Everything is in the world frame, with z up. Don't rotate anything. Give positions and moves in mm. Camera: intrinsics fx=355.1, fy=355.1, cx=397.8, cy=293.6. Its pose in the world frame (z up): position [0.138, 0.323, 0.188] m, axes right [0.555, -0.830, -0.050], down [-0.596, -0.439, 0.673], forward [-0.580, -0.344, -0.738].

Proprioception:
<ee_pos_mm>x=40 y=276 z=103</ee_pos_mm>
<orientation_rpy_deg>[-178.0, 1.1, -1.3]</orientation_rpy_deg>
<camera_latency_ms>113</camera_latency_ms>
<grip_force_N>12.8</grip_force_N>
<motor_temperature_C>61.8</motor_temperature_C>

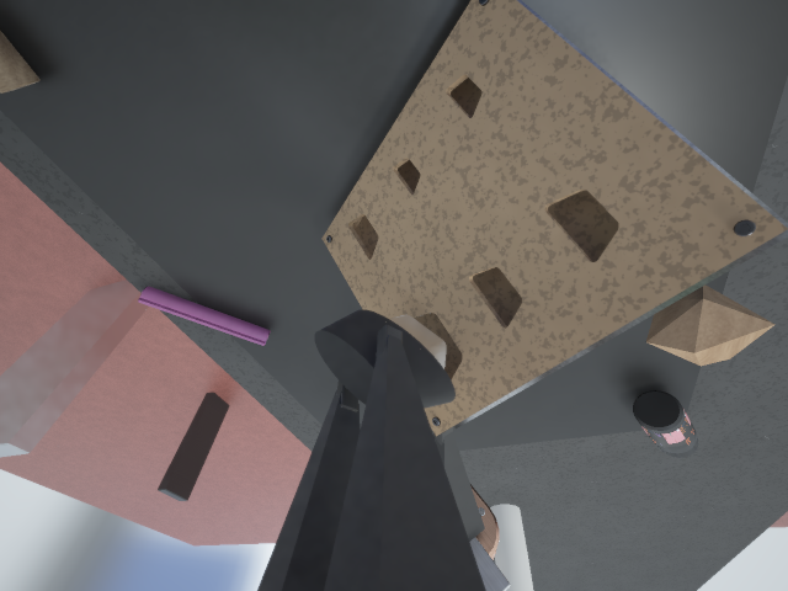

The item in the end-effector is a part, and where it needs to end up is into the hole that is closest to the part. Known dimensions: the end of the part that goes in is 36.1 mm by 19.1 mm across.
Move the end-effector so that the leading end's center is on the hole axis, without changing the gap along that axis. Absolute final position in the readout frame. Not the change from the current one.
x=40 y=274 z=105
